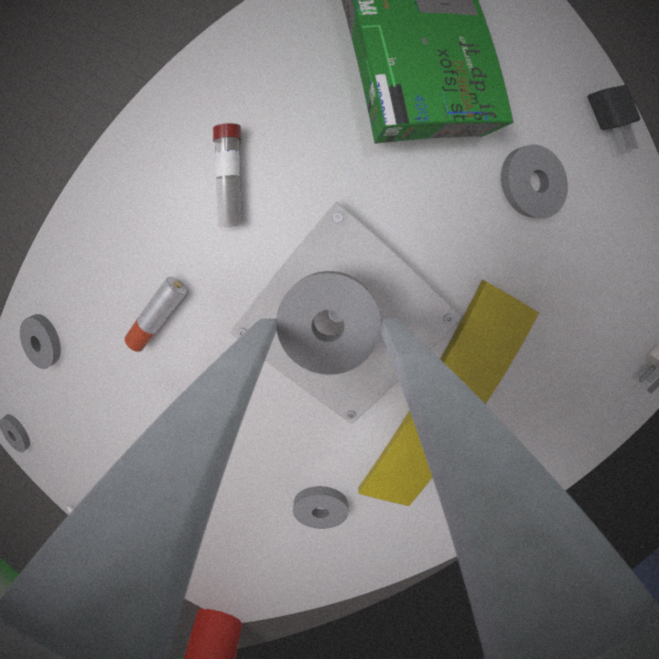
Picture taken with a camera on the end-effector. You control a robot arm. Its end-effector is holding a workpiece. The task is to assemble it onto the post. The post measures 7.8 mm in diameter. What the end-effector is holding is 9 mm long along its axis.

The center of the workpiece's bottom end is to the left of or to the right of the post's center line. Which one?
Left
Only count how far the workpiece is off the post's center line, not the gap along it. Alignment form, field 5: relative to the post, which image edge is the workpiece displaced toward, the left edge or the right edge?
Left edge
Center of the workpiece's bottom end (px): (329, 320)
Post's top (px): (337, 314)
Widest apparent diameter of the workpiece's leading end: 98 px
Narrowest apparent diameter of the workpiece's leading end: 94 px
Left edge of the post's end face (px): (330, 313)
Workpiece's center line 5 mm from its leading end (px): (328, 323)
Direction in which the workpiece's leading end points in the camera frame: [0.06, -0.27, 0.96]
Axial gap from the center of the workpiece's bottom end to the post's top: 8.8 mm
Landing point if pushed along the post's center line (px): (329, 314)
